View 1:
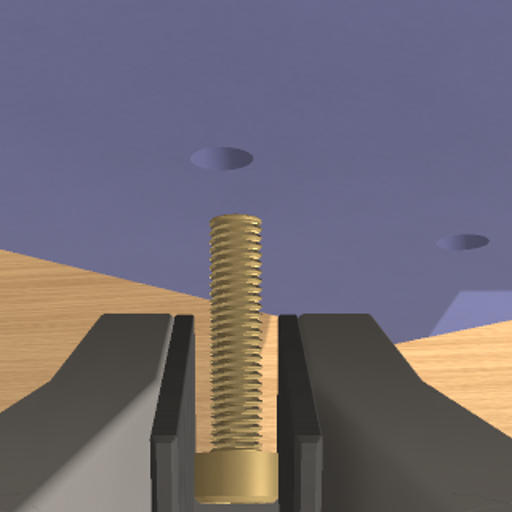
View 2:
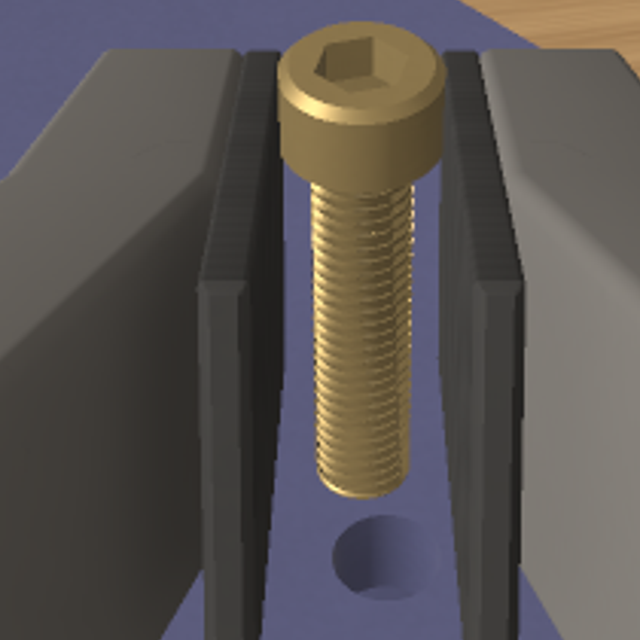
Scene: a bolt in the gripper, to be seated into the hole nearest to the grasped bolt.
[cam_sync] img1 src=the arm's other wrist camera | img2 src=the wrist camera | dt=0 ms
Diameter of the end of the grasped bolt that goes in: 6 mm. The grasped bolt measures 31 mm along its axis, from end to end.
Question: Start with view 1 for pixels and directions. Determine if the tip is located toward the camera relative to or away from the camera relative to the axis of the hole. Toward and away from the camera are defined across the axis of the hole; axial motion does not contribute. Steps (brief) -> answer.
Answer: View 1: tip at (235, 220), hole at (221, 158)
View 2: tip at (362, 467), hole at (386, 557)
Let g be the gap along the axis, d the offset away from view 1's camera, and s the offset to the right in view 1
s ≈ 1.5 mm
In view 1 it looks 6.7 mm out along the axis: 0.93 g + 0.36 d = 6.7
In view 2 it looks 5.6 mm out along the axis: 0.62 g + 0.78 d - 0.01 s = 5.6
Solving: g = 6.4 mm, d = 2.1 mm
Final answer: away

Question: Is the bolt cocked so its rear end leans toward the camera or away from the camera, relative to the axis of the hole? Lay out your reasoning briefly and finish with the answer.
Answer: If it were straight, the bolt would be seen about 72° from end-on
It's seen about 76° from end-on
Its rear end leans 76 - 72 = 4° away from the camera, so its tip points toward the camera
Final answer: away

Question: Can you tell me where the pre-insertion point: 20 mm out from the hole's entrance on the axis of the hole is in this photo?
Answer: (221, 336)

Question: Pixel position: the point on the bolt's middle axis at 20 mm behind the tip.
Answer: (236, 399)

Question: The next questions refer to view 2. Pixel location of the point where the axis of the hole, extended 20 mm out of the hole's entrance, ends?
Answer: (388, 342)

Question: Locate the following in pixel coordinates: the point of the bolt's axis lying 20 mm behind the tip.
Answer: (361, 223)

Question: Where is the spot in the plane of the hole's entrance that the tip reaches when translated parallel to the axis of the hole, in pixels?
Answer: (362, 531)

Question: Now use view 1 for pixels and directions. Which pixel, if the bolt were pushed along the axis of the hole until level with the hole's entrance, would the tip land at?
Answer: (235, 165)
